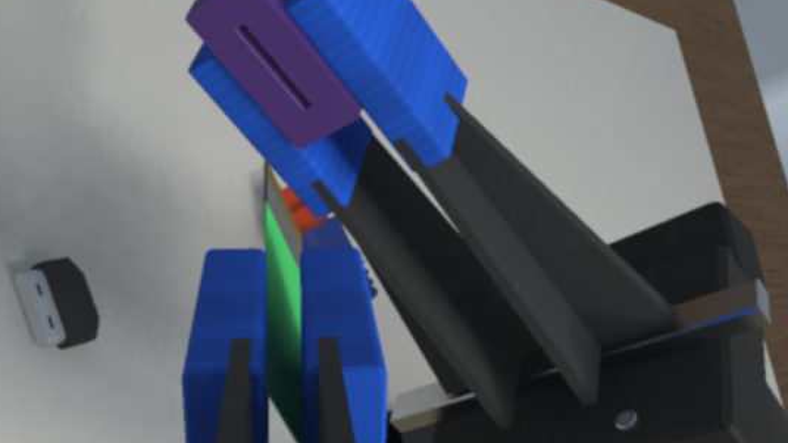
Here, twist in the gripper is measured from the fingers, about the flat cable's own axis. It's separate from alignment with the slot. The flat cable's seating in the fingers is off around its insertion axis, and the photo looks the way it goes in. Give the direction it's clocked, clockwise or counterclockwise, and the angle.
counterclockwise, 18.3°

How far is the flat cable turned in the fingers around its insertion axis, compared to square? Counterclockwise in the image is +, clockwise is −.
18.3°

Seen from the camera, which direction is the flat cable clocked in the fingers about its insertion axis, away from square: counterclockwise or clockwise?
counterclockwise

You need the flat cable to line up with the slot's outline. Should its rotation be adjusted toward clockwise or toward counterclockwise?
It should be adjusted toward counterclockwise.

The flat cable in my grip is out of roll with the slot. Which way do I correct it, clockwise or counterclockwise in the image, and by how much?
Counterclockwise, by 21.7°.

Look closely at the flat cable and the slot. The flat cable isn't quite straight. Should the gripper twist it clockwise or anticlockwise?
anticlockwise

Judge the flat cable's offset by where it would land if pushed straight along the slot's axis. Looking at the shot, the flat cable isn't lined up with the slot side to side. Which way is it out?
Right

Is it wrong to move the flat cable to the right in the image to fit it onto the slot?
Yes

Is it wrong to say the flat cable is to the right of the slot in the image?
No

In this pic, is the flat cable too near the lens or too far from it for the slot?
Too far

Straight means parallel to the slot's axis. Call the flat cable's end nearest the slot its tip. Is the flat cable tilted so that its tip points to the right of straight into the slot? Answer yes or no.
no

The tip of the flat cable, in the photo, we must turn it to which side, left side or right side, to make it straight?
right

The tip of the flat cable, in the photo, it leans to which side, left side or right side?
left
